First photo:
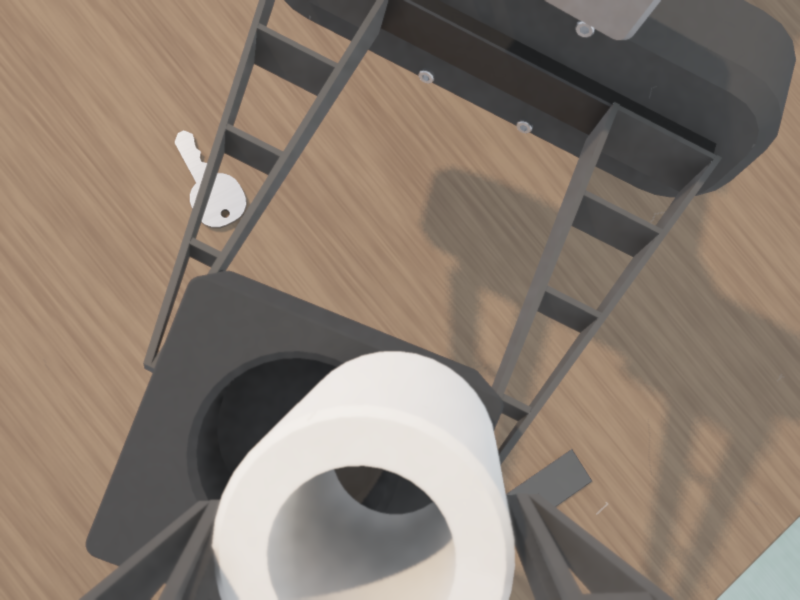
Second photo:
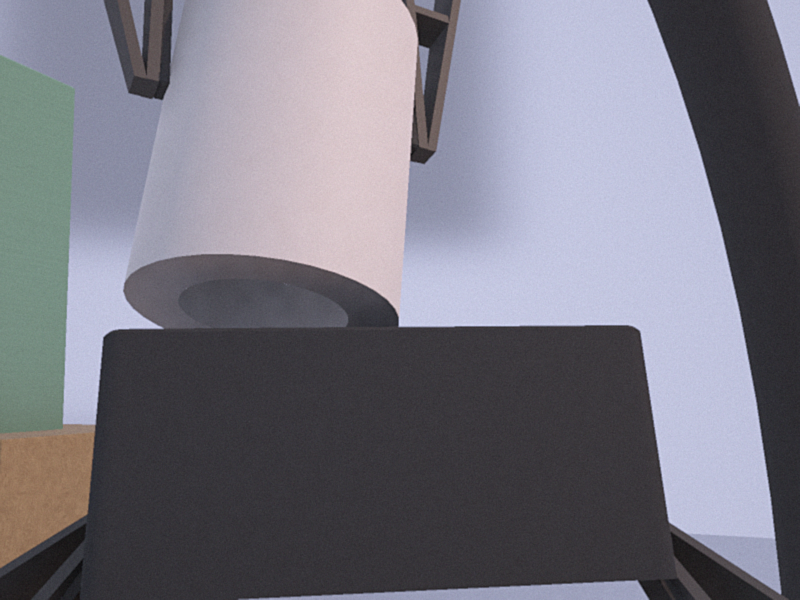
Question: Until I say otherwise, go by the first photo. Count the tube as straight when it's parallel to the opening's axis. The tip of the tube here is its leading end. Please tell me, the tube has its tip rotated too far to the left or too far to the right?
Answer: Too far to the right.
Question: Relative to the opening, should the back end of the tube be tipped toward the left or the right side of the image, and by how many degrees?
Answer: Toward the right side, 7 degrees
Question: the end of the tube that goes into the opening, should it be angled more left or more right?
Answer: left
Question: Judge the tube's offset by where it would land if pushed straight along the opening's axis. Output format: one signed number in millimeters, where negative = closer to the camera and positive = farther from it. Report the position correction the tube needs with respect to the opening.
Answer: 4.7
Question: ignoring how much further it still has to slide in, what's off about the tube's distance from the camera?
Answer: it's too close
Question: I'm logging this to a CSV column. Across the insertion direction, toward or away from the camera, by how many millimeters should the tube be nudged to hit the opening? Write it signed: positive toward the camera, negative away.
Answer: -4.7
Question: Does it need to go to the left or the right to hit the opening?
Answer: left
